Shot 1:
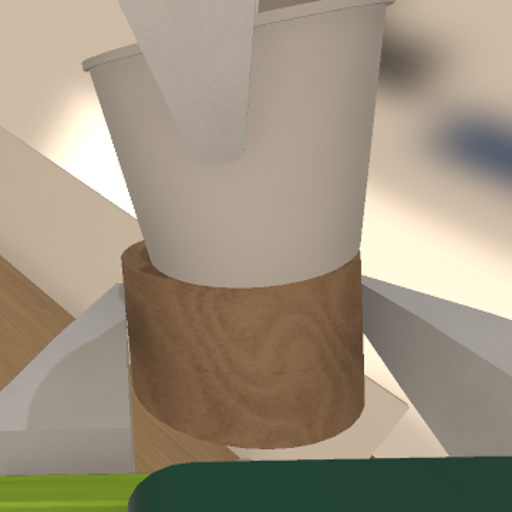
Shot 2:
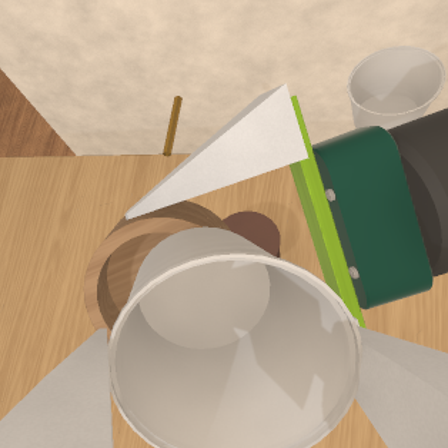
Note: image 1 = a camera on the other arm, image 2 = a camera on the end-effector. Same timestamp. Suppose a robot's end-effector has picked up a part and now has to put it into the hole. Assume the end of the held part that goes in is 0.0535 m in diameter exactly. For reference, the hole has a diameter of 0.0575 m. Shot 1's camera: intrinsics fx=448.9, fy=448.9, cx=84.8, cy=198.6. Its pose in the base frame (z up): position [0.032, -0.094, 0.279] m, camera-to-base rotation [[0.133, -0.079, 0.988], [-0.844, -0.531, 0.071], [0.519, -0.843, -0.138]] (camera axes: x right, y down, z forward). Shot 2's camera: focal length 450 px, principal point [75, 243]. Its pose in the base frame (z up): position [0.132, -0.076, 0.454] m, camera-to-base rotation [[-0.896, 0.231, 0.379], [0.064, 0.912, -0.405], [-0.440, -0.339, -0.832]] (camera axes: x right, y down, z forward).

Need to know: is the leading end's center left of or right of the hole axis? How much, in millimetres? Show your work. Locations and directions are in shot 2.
Leading end at [202, 291], hole at [162, 297]
Gap along the axis ≈ 5.5 mm
Pushed straight in, it lands at [202, 286]
Its miss has a component of 38.0 px right
Scale that way ≈ 2.45 px/mm
Offset = 38.0 / 2.45 = 15.5 mm
Answer: 15.5 mm right

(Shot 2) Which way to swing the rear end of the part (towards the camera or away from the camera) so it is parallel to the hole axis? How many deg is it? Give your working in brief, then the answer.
Leading end at [202, 291]
50 mm back along its center line: [225, 360]
If it were straight, that would be at [200, 352]
The difference has a component of 3.8 px away from the camera
At about 3.0 px/mm, that's 3.8 / 3.0 = 1.3 mm
Its rear end leans asin(1.3 / 50) = 1° that way, so its leading end points towards the camera
Answer: 1° towards

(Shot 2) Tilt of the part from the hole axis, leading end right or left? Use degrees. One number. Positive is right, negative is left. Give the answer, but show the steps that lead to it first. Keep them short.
Leading end at [202, 291]
50 mm back along its center line: [225, 360]
If it were straight, that would be at [200, 352]
The difference has a component of 26.3 px right
At about 3.53 px/mm, that's 26.3 / 3.53 = 7.5 mm
Its rear end leans asin(7.5 / 50) = 9° that way, so its leading end points left
Answer: -9

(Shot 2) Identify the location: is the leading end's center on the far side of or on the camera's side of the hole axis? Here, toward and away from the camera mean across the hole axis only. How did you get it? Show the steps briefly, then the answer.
Shot 2: leading end at [202, 291], hole at [162, 297]
Shot 1: leading end at [246, 243], hole at [231, 248]
Let g be the gap along the axis, d the offset away from shot 2's camera, and s the offset to the right in shot 2
s ≈ 15.5 mm
In shot 2 it looks -6.5 mm out along the axis: 0.39 g + 0.92 d - 0.09 s = -6.5
In shot 1 it looks 1.2 mm out along the axis: 0.97 g + 0.05 d - 0.24 s = 1.2
Solving: g = 5.5 mm, d = -7.9 mm
Answer: Camera's side
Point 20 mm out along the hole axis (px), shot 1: [227, 185]
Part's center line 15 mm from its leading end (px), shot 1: [240, 191]
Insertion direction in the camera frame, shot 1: [0.10, 0.99, 0.11]
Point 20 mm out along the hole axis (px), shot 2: [157, 317]
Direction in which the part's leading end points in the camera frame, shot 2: [0.12, -0.31, 0.94]
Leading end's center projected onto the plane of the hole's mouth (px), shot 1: [247, 262]

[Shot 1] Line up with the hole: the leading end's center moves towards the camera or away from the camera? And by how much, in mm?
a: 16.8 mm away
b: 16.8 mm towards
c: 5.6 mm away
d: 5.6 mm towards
a

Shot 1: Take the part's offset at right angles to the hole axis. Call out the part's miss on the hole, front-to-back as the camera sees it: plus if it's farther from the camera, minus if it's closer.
-16.8 mm
